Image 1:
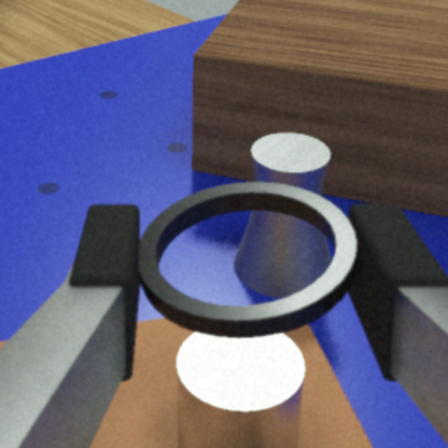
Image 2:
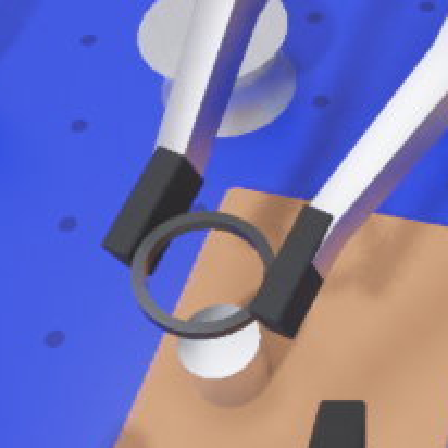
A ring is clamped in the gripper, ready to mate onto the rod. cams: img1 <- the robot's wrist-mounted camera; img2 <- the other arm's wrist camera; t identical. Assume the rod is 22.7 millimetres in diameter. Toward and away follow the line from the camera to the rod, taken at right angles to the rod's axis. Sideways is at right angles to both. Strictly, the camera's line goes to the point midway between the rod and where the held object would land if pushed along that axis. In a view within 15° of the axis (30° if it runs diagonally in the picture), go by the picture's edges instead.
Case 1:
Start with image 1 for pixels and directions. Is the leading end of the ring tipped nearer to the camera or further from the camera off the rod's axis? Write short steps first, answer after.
If it were straight, the ring would be seen about 53° from end-on
It's seen about 51° from end-on
Its top leans 53 - 51 = 2° nearer to the camera, so its leading end points further from the camera
So: Further

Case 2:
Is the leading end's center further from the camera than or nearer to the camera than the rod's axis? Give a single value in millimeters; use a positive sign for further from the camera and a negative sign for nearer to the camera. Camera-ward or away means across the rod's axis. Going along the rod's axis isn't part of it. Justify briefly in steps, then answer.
Image 1: leading end at [247, 263], rod at [240, 363]
Image 2: leading end at [205, 278], rod at [218, 340]
Let g be the gap along the axis, d the offset away from image 1's camera, and s the offset to the right in image 1
s ≈ 0.4 mm
In image 1 it looks 15.7 mm out along the axis: 0.74 g + 0.67 d = 15.7
In image 2 it looks 15.4 mm out along the axis: 0.51 g - 0.44 d + 0.74 s = 15.4
Solving: g = 25.5 mm, d = -4.8 mm
So: -4.8

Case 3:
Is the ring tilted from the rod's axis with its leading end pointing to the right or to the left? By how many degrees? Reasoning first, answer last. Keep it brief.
Leading end at [247, 263]
10 mm back along its center line: [241, 214]
If it were straight, that would be at [249, 212]
The difference has a component of 7.2 px to the left
At about 6.36 px/mm, that's 7.2 / 6.36 = 1.1 mm
Its top leans asin(1.1 / 10) = 6° that way, so its leading end points to the right
So: Right, 6°

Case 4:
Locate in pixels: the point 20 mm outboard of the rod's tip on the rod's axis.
[244, 273]

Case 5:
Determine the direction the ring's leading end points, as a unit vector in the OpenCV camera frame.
[0.12, 0.86, 0.49]

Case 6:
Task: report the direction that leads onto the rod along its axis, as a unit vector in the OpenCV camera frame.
[0.00, 0.89, 0.46]

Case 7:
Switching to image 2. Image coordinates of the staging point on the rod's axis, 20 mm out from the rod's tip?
[200, 303]

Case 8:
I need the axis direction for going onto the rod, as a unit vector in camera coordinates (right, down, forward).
[0.04, 0.49, 0.87]

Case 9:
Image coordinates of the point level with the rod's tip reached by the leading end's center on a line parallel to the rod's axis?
[227, 326]

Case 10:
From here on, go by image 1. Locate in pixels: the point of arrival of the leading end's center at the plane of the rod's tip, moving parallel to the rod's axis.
[241, 381]

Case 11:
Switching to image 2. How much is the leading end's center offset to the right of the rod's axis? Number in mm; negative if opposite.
3.7

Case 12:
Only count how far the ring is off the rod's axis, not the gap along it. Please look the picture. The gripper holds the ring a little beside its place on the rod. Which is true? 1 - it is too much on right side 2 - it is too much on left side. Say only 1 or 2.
1
